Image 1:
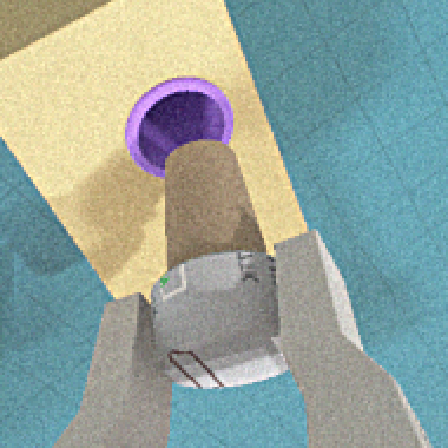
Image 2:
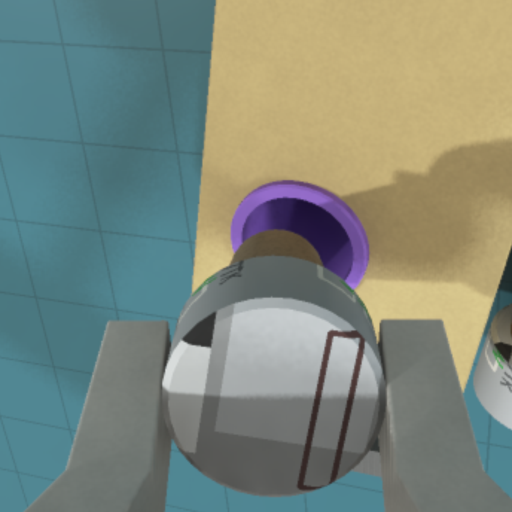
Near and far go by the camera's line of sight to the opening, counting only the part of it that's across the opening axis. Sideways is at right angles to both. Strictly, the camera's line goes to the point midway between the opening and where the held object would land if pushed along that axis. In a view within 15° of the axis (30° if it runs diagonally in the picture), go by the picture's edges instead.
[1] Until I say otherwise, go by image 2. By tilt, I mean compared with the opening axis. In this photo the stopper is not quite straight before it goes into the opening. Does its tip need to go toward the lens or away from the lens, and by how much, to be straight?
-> Toward the lens, 21°
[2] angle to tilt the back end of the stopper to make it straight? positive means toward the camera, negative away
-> -21°
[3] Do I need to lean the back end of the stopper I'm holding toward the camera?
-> No.
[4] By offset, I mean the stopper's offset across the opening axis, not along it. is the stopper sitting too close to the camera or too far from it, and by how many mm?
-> too close to the camera, 1.7 mm
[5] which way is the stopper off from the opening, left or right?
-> left
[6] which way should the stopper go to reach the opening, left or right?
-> right
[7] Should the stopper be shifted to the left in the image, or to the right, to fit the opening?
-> It should be shifted to the right.
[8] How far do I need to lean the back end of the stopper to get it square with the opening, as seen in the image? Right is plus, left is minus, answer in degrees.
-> -10°
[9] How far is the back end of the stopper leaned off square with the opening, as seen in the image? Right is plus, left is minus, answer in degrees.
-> 10°
